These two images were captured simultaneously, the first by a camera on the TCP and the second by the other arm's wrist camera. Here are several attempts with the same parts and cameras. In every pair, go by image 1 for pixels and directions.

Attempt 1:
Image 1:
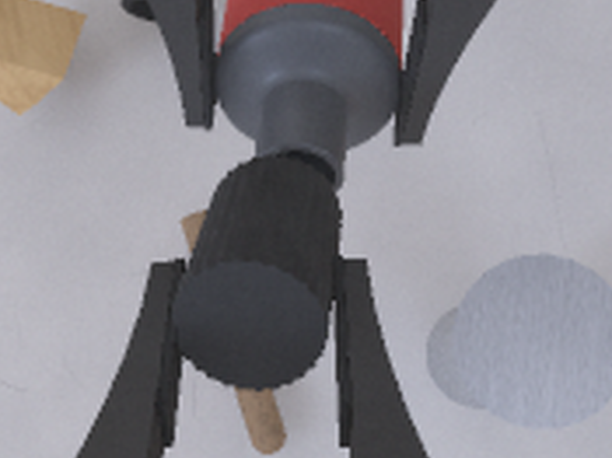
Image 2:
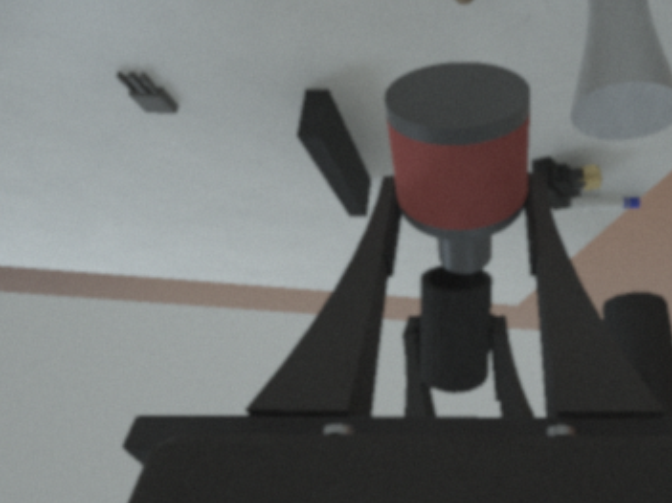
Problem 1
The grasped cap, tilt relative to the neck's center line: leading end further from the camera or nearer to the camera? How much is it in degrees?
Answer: 22° further

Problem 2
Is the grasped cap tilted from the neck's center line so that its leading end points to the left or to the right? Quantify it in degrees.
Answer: 3° right

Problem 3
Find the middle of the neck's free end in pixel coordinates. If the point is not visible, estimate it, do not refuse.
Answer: [298, 176]

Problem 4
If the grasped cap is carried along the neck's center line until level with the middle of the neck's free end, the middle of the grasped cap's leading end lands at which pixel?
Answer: [280, 174]

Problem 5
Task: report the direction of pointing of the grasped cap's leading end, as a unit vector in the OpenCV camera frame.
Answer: [0.15, -0.54, 0.83]

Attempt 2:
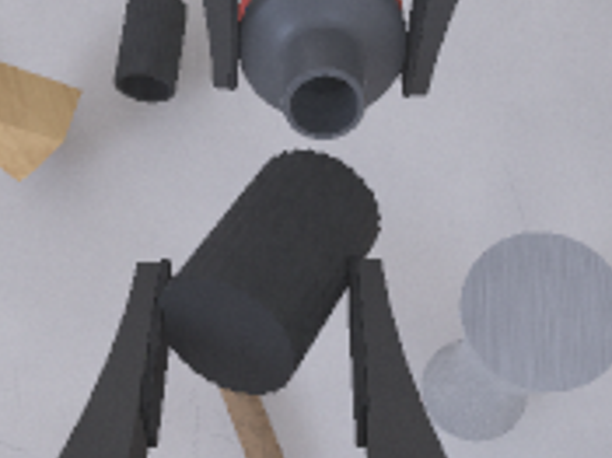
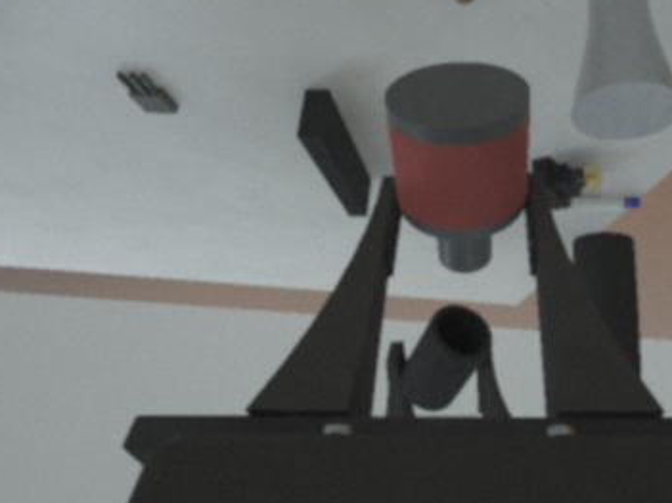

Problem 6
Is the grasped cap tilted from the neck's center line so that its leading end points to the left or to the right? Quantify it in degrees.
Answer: 24° right

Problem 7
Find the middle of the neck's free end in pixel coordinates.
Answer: [324, 106]

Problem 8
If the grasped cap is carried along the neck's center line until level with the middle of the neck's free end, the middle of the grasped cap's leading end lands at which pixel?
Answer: [314, 98]

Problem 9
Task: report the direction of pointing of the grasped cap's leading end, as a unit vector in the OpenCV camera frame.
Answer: [0.45, -0.62, 0.65]

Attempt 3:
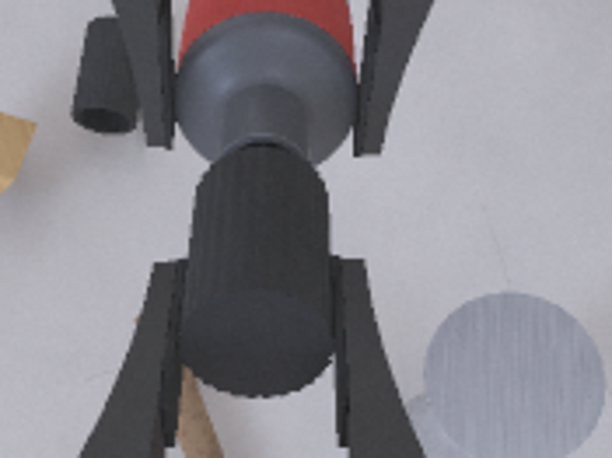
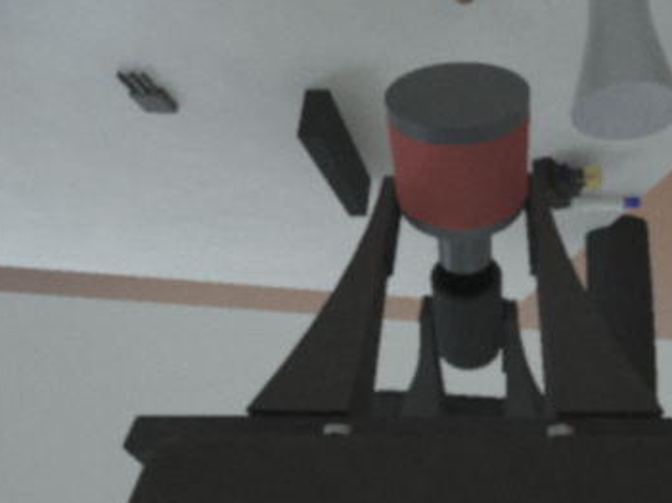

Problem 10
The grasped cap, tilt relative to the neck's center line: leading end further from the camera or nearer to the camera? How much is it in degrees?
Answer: 0°

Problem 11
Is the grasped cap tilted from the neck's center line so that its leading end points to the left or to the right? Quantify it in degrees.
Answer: 0°

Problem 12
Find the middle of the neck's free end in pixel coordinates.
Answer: [262, 172]

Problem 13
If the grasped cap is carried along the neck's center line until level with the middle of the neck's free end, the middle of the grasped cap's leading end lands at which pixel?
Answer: [262, 172]

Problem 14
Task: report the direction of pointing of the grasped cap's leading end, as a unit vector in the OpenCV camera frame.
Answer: [0.04, -0.68, 0.73]
